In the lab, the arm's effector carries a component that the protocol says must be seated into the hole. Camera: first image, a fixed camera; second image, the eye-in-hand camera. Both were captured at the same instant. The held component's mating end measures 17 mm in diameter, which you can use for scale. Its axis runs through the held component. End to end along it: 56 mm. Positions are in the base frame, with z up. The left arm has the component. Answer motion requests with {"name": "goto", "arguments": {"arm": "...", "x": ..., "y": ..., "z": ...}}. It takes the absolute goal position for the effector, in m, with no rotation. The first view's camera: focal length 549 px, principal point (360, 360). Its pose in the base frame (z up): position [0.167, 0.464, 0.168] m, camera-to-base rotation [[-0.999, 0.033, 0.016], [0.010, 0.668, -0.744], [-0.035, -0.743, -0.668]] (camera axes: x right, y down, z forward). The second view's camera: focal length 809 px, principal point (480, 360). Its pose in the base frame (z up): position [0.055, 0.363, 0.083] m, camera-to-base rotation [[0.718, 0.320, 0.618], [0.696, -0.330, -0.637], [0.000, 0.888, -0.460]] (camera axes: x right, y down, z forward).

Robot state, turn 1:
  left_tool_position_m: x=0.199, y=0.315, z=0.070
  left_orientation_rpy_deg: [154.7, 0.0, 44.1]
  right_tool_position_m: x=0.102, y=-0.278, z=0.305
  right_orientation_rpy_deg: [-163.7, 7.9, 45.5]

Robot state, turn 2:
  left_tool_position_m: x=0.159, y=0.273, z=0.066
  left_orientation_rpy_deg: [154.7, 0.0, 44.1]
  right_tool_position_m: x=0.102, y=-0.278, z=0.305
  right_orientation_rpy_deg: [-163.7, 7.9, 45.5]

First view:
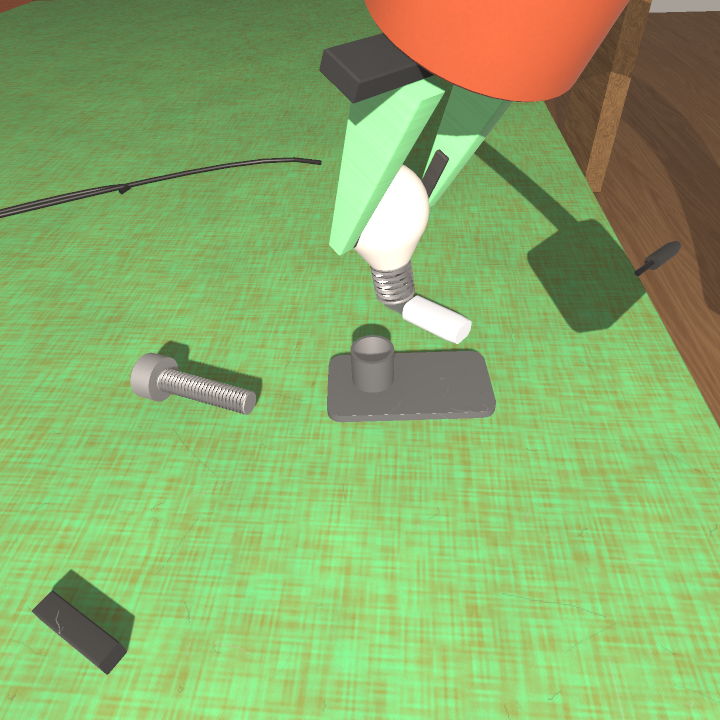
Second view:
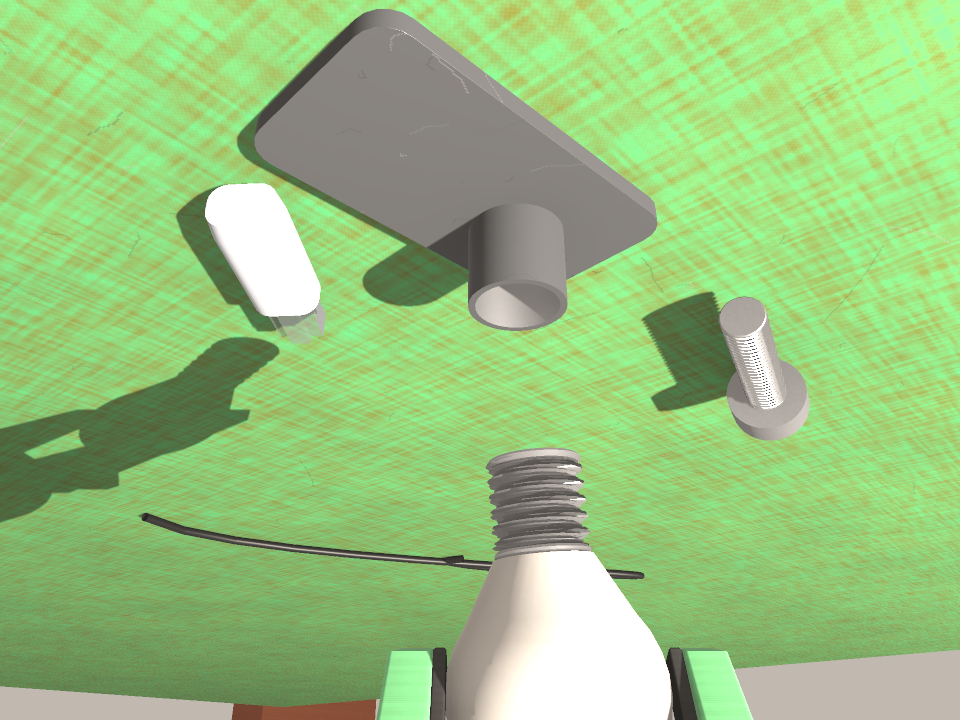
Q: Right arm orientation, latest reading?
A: [-163.7, 7.9, 45.5]
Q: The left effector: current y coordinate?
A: 0.273 m
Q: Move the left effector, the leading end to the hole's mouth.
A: {"name": "goto", "arguments": {"arm": "left", "x": 0.169, "y": 0.261, "z": 0.025}}
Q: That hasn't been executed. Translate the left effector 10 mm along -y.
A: {"name": "goto", "arguments": {"arm": "left", "x": 0.159, "y": 0.263, "z": 0.066}}
